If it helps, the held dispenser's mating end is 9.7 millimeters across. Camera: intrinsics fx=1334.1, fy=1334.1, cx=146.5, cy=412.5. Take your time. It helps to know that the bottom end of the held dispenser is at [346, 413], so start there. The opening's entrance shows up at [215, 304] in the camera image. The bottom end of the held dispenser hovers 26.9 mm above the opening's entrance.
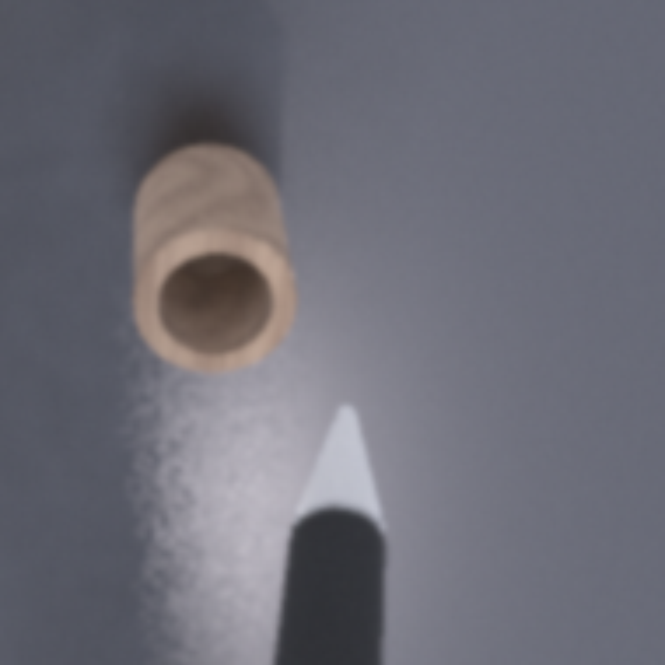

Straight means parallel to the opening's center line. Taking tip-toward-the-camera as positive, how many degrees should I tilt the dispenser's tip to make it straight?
2.0 degrees
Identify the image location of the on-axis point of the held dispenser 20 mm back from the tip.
[338, 518]
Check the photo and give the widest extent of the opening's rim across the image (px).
118
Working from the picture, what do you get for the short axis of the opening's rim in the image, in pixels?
102
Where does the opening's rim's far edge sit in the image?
[224, 354]
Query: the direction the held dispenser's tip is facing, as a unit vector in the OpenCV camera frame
[0.16, -0.54, 0.82]
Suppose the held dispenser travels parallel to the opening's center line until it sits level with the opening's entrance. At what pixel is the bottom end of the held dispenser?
[321, 300]
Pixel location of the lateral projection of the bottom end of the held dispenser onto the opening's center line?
[225, 417]
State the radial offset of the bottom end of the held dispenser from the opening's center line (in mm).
14.1
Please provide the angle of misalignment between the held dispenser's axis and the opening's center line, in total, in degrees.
9.4
